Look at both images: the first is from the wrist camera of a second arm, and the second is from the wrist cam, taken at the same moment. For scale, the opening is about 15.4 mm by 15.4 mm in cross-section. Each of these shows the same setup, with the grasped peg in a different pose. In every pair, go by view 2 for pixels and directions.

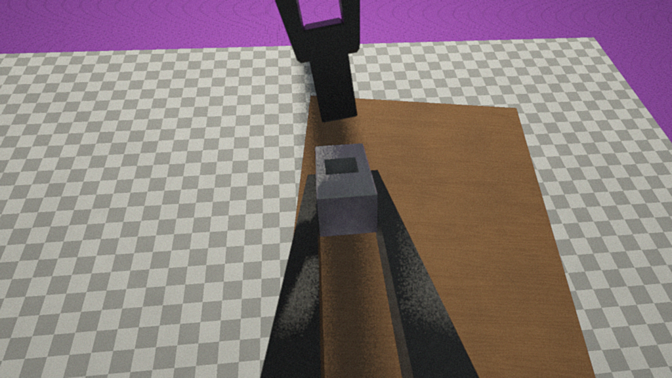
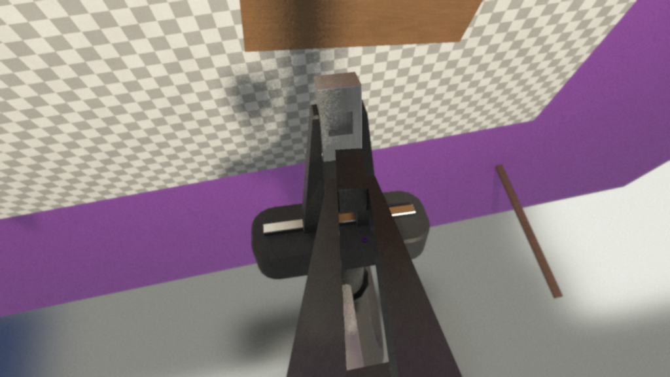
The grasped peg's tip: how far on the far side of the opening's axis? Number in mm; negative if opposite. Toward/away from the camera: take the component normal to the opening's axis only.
6.3
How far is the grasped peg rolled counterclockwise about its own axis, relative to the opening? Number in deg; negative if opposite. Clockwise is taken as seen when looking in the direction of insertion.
0
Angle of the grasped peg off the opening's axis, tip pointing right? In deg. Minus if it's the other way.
7
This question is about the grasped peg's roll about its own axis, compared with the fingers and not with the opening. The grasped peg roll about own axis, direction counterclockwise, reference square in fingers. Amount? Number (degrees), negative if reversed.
0
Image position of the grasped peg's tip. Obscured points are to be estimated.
[348, 159]
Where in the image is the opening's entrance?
[340, 124]

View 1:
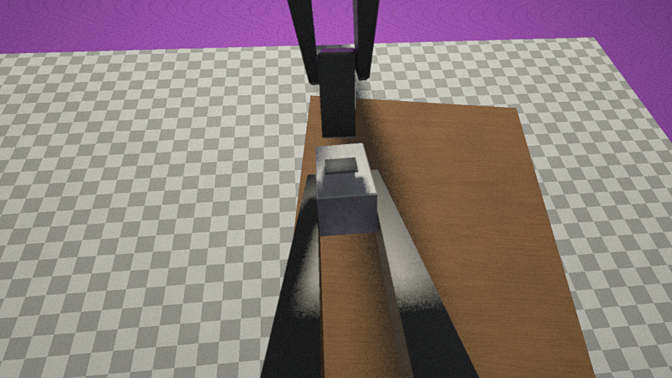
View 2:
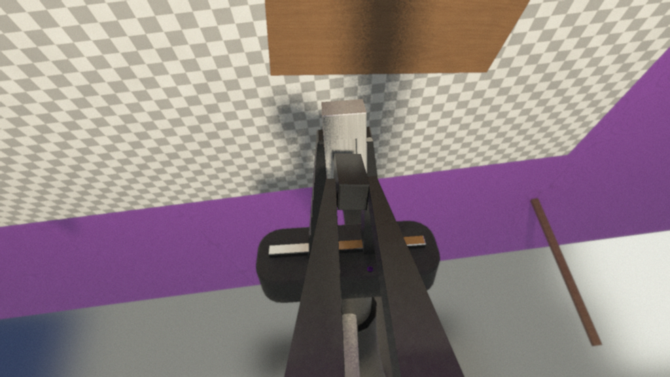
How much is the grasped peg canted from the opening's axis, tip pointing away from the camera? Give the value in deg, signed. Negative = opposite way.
4
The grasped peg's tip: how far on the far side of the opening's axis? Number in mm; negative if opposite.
-0.2
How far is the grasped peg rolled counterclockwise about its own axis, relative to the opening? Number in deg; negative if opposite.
-6
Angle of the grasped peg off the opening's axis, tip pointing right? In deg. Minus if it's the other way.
-2
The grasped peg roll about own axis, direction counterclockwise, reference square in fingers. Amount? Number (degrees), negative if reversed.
-6
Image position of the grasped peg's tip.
[346, 164]
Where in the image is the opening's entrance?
[344, 150]

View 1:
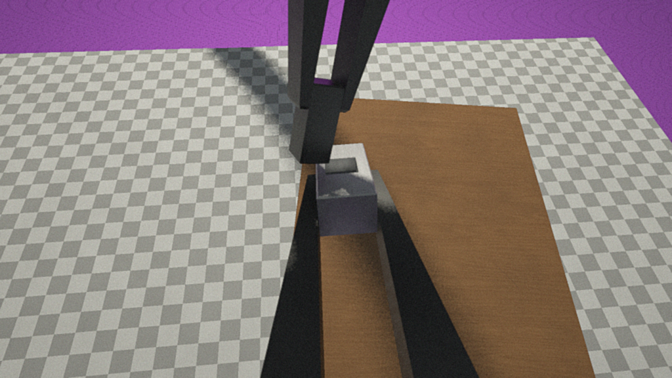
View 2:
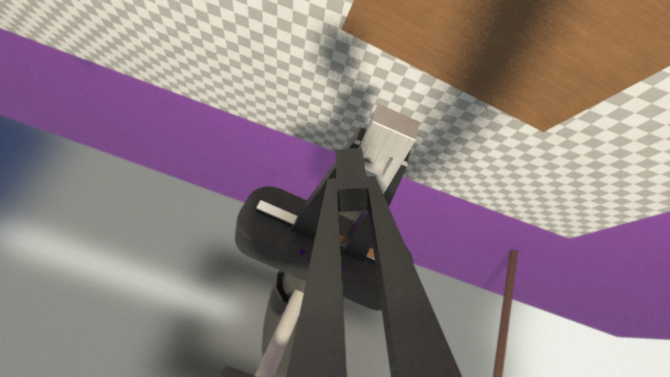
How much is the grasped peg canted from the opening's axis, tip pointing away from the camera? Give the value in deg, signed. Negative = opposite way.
4
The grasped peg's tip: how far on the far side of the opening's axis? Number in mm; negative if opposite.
-0.6
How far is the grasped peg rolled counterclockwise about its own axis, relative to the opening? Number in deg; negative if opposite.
22
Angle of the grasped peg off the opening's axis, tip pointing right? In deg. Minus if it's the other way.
-16
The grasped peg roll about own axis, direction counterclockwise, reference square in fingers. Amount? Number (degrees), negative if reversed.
0
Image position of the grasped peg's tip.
[348, 159]
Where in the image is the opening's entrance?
[375, 162]

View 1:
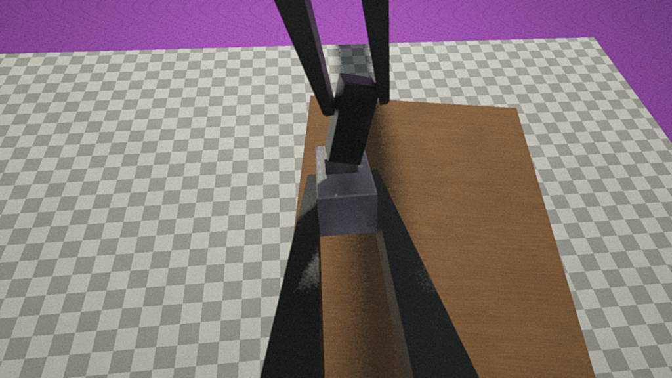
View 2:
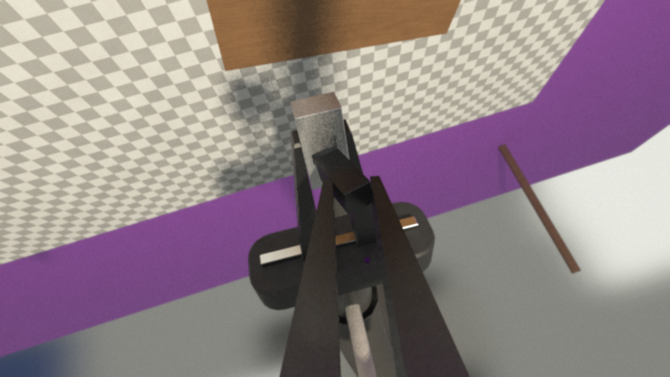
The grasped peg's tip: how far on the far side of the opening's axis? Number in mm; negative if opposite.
4.7
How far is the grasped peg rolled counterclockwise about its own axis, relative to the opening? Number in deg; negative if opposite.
4
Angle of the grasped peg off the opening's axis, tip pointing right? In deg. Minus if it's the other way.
-14
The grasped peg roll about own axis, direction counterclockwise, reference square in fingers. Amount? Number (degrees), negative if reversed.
10
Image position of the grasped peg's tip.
[328, 163]
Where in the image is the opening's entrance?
[324, 150]
